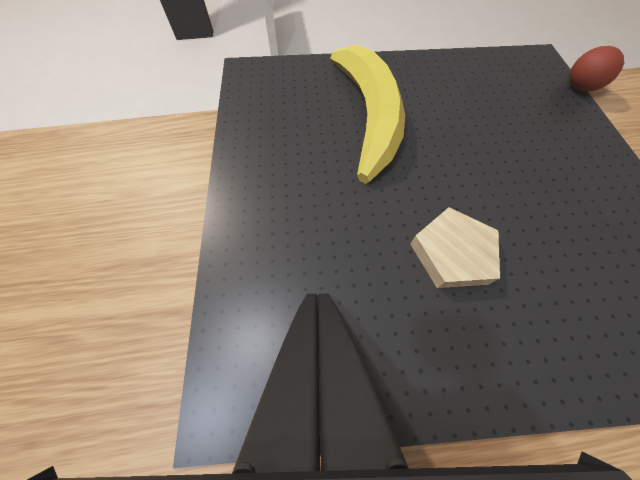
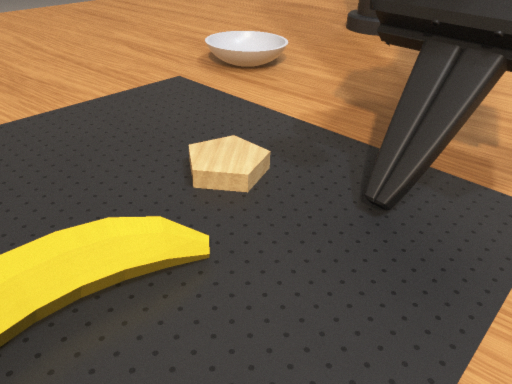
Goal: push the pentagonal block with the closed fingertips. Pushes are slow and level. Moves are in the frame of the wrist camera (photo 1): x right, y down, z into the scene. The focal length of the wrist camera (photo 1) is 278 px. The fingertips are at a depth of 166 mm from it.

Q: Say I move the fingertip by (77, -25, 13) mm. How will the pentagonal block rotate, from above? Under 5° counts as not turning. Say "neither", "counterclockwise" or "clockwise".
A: neither

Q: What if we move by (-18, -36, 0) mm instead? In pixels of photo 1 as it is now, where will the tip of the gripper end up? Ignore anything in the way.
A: (287, 241)

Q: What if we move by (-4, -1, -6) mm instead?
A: (311, 301)
